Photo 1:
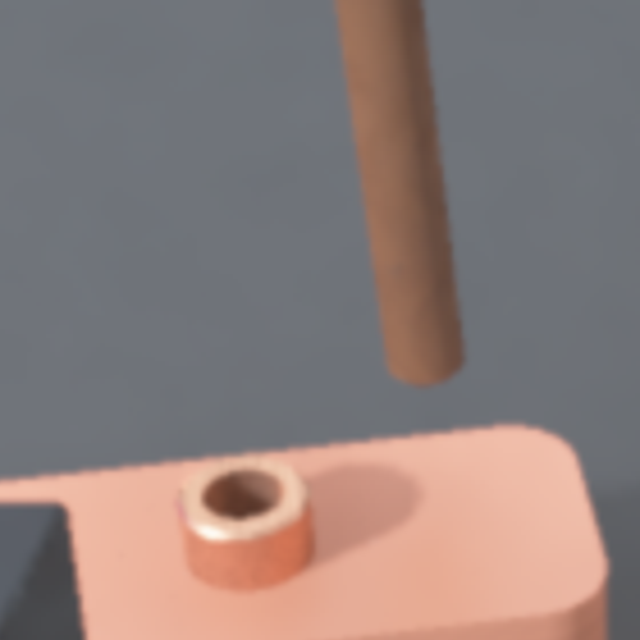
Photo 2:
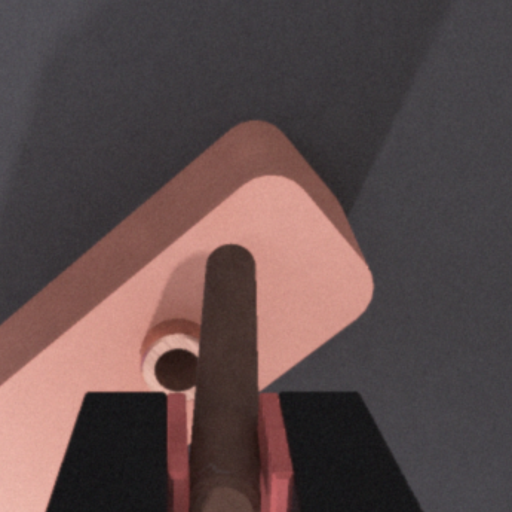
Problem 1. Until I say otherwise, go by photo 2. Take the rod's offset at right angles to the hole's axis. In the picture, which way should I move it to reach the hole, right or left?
left
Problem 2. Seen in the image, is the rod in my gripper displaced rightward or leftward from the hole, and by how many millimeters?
Rightward, 8.3 mm
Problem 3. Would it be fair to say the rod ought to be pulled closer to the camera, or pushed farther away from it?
pushed
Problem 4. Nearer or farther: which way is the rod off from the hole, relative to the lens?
Nearer
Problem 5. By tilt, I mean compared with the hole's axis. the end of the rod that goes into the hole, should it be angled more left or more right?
left
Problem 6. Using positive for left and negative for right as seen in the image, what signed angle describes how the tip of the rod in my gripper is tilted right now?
-4°
